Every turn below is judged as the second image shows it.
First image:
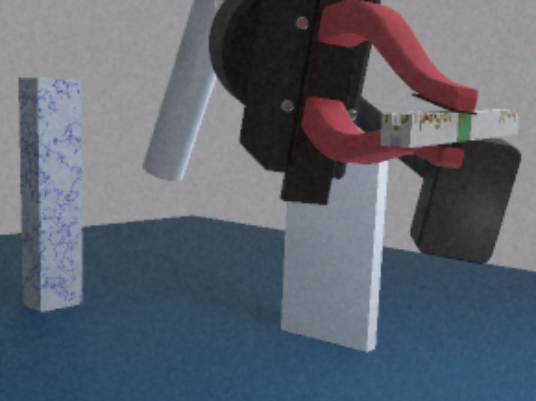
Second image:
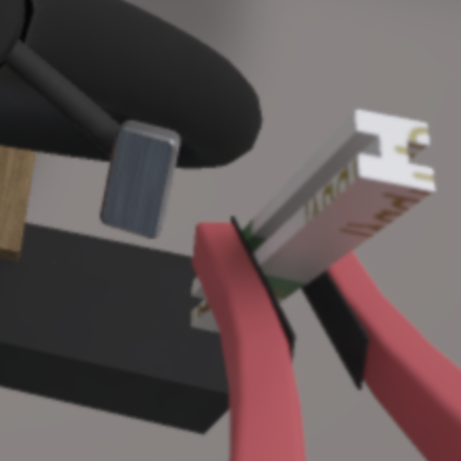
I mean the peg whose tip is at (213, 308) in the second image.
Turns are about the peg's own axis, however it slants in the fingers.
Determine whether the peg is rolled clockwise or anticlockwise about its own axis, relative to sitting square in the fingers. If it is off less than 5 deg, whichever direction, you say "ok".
Clockwise
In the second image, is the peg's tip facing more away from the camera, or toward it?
Away
